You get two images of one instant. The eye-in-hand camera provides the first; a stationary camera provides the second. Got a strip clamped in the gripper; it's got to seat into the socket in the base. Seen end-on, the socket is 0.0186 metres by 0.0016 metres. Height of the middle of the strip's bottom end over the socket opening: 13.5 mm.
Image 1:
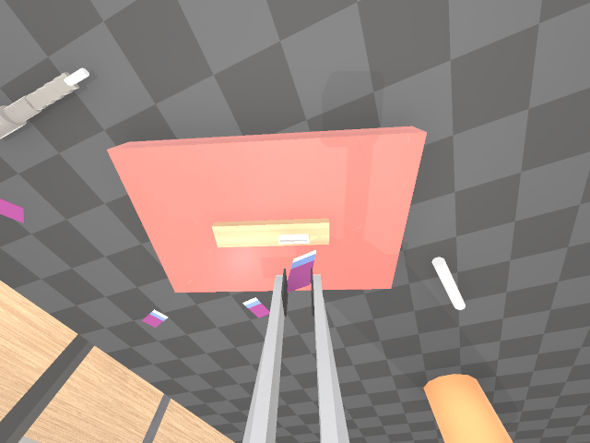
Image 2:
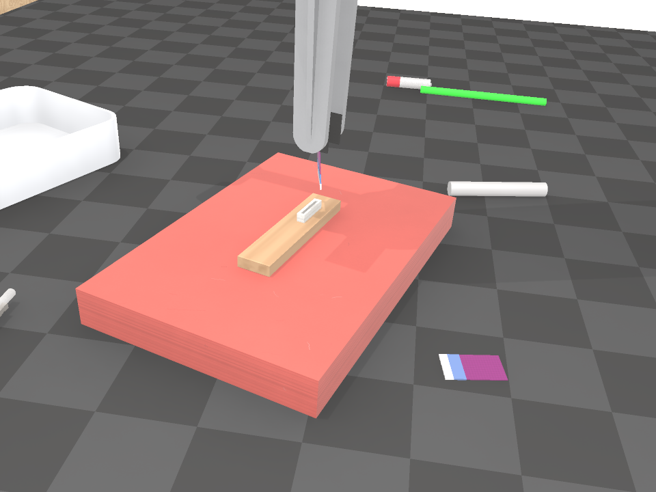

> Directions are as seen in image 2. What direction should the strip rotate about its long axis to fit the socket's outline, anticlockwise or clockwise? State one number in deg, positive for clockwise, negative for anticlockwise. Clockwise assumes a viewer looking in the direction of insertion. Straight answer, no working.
+31
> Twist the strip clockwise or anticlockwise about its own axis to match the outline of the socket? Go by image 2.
clockwise
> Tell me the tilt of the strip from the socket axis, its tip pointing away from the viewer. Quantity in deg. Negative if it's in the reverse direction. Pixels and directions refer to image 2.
+8
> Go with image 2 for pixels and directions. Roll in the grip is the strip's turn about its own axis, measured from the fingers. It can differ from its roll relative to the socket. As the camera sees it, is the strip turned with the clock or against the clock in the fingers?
against
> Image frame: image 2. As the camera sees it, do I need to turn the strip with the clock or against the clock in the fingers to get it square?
with
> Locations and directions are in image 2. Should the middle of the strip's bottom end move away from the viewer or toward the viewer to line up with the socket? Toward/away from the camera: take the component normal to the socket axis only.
toward
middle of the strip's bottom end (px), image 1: [304, 254]
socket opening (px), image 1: [293, 240]
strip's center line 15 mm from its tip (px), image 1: [300, 270]
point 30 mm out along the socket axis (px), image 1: [292, 270]
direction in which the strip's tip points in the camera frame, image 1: [0.19, -0.52, 0.83]
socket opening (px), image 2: [309, 206]
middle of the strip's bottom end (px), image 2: [319, 180]
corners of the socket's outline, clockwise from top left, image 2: [300, 212], [315, 199], [318, 200], [303, 213]
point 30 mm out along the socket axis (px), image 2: [312, 157]
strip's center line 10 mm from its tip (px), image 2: [319, 166]
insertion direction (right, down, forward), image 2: [-0.06, 0.86, 0.51]
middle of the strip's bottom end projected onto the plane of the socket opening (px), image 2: [318, 202]
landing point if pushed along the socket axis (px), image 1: [304, 242]
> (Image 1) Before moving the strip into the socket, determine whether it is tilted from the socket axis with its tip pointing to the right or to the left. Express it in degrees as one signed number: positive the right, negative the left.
+9
